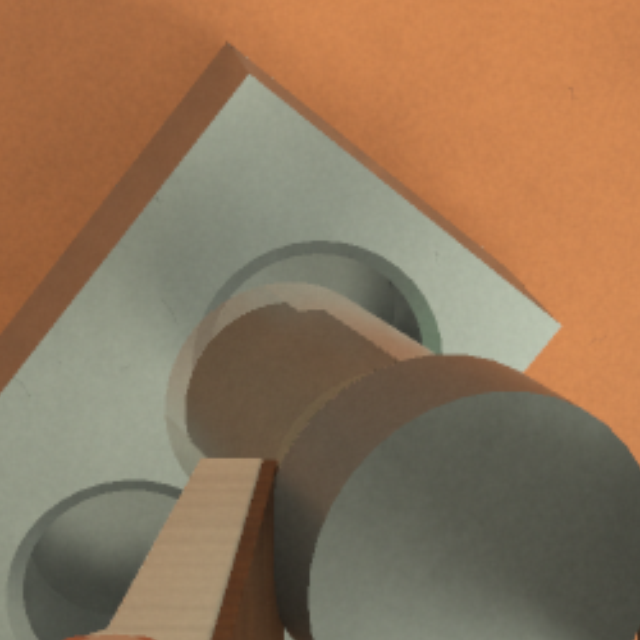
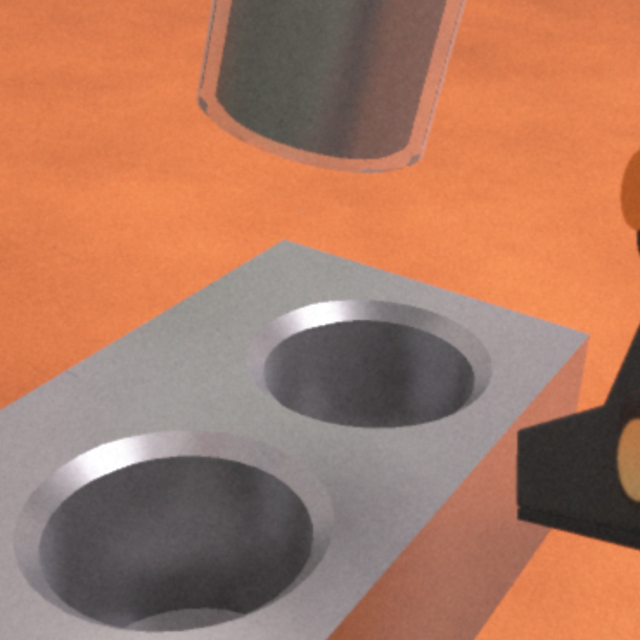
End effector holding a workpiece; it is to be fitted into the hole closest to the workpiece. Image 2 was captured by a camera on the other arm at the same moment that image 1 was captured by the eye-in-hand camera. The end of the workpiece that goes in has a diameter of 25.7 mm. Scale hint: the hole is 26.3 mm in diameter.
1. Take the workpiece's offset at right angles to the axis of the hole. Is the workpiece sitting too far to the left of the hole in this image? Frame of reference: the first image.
Yes
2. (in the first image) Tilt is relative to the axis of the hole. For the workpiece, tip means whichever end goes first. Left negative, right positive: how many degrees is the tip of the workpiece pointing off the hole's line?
-11.1°
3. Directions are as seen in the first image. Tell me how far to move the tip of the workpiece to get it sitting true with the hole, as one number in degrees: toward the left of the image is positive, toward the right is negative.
-11.1°
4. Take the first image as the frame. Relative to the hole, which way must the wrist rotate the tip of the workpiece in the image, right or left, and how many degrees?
Right, 11.1 degrees
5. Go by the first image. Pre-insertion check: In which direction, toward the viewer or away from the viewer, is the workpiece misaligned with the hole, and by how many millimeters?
Toward the viewer, 6.5 mm
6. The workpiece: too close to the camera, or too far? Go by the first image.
Too close
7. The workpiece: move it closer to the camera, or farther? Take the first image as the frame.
Farther
